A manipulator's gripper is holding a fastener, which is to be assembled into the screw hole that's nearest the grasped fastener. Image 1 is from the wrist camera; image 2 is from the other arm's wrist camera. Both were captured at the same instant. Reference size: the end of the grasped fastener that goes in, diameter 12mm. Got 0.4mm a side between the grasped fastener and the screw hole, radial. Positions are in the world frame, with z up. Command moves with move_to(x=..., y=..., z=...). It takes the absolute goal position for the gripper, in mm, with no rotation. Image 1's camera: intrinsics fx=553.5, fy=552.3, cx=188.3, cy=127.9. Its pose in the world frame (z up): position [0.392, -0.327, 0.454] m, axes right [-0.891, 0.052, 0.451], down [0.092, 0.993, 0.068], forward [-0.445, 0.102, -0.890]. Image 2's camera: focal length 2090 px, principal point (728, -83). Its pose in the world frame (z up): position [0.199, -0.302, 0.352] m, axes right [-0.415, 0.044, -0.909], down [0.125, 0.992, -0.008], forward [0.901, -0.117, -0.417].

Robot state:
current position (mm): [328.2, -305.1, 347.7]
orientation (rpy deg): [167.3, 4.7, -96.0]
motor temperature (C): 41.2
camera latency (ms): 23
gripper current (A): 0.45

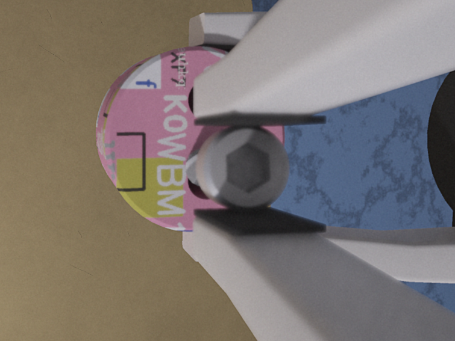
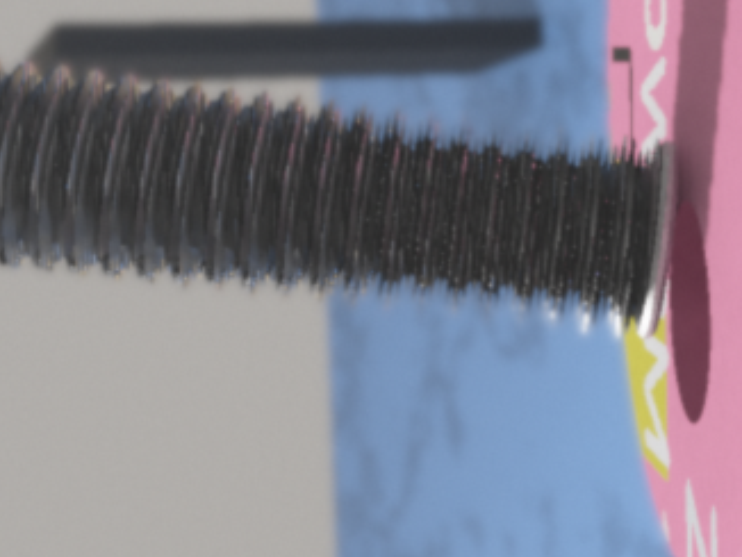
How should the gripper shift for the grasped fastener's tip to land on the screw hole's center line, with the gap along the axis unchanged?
move_to(x=327.0, y=-301.0, z=348.1)

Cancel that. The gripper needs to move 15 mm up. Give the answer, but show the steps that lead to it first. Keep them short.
Now at [328.2, -305.1, 347.7]
Move by [0.0, 0.0, 15.0]
x: 328.2 + 0.0 = 328.2
y: -305.1 + 0.0 = -305.1
z: 347.7 + 15.0 = 362.7
Answer: move_to(x=328.2, y=-305.1, z=362.7)
